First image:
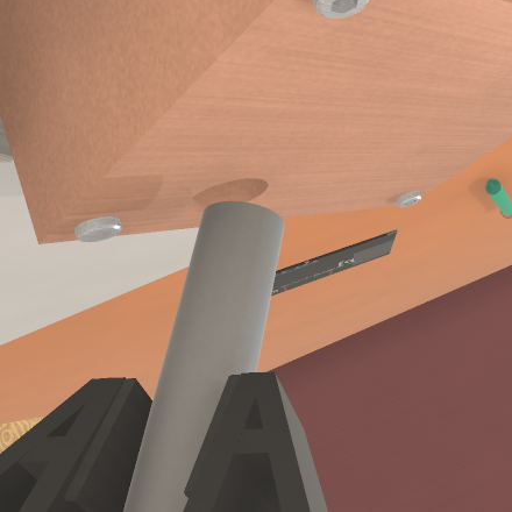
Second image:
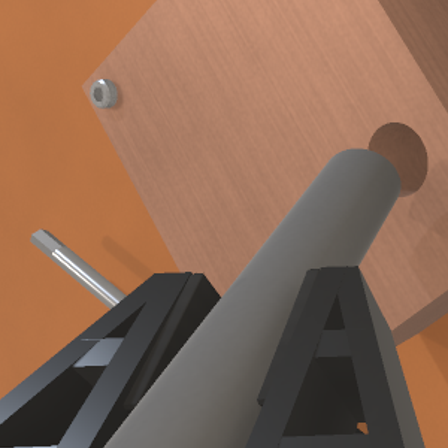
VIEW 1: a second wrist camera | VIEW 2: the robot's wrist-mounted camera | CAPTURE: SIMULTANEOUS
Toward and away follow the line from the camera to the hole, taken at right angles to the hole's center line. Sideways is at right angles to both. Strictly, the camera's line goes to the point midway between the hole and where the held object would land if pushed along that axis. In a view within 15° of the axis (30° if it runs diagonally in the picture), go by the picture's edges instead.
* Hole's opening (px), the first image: (228, 195)
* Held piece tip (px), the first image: (244, 220)
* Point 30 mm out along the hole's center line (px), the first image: (291, 370)
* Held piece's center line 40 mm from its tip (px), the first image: (181, 497)
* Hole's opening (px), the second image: (397, 159)
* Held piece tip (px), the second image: (362, 181)
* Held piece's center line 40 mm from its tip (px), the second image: (230, 378)
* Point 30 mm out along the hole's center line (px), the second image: (229, 202)
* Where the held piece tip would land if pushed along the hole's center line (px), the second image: (388, 174)
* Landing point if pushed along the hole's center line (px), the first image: (233, 187)
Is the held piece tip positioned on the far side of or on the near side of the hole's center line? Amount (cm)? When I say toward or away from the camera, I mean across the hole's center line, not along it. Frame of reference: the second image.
Far side, 0.25 cm
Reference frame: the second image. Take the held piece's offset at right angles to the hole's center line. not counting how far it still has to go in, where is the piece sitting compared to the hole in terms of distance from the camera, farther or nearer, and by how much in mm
farther, 2.5 mm
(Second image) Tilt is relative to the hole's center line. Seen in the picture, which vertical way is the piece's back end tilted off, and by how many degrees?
Down, 24°
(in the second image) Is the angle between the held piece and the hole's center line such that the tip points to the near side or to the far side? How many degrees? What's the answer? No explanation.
Far side, 16°
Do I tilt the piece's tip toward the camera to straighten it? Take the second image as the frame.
Yes.
